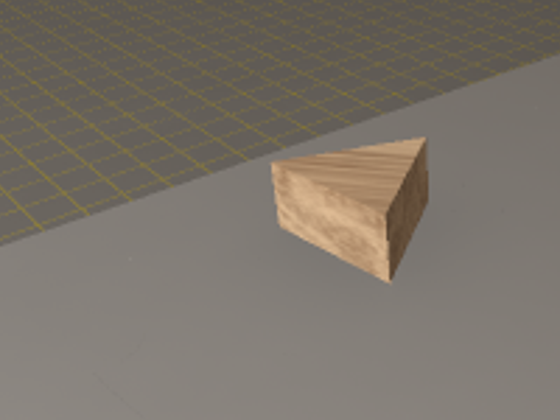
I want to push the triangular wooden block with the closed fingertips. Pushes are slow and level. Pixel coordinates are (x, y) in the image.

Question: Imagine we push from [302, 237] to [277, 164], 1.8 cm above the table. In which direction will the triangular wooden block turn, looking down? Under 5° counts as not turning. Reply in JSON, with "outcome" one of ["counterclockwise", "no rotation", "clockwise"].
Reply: {"outcome": "clockwise"}
